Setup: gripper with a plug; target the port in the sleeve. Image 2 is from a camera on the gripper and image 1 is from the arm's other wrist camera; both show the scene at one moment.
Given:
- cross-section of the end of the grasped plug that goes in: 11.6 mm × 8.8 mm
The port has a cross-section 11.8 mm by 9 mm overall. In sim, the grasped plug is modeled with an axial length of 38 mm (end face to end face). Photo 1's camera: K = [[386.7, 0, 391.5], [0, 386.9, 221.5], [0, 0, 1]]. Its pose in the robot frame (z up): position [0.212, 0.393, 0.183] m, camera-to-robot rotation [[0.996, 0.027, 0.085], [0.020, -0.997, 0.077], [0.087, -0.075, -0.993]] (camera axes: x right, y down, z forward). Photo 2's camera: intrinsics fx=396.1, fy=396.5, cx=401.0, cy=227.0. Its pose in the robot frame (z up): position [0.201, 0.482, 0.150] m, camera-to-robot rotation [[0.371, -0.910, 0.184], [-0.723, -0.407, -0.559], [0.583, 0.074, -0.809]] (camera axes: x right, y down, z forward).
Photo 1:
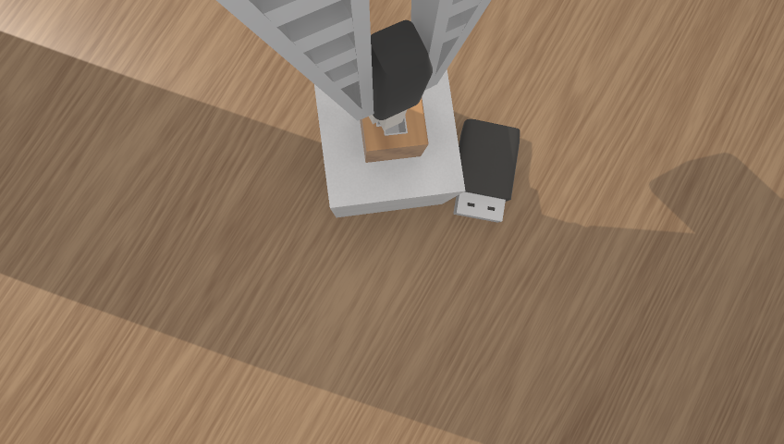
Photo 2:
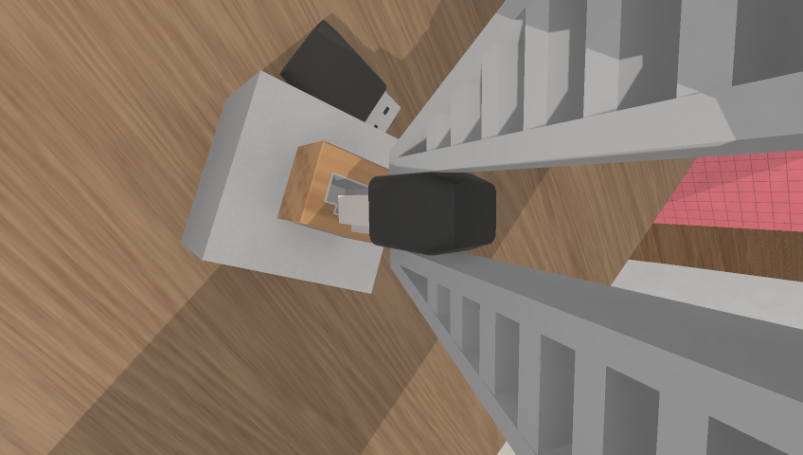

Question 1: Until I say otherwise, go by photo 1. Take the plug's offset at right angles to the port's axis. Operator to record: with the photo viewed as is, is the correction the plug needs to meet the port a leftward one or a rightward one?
Rightward
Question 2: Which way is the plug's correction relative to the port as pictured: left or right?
Right
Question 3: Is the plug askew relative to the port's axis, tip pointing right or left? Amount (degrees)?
left, 0.8°
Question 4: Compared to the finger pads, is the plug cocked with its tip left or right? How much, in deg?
left, 0.5°
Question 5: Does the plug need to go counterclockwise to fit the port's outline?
No
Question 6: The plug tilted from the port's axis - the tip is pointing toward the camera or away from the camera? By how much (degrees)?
away, 0.3°
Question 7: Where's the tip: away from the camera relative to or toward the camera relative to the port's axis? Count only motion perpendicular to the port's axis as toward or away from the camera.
toward
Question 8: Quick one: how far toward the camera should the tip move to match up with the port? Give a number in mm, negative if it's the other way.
-1
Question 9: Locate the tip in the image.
[384, 110]
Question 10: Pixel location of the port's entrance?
[393, 115]
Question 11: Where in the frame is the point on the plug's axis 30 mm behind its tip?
[394, 65]
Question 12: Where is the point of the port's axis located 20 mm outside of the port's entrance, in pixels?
[399, 91]
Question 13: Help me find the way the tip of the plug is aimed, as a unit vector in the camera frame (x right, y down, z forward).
[-0.10, 0.07, 0.99]
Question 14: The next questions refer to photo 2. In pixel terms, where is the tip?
[359, 208]
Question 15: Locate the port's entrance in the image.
[349, 194]
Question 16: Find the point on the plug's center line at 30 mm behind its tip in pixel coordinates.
[441, 212]
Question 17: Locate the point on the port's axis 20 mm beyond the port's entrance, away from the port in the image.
[393, 195]
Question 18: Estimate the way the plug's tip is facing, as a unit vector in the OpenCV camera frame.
[-0.59, -0.07, 0.80]
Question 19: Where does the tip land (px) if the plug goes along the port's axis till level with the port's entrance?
[346, 207]
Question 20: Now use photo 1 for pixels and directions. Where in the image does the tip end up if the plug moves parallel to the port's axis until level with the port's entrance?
[383, 117]
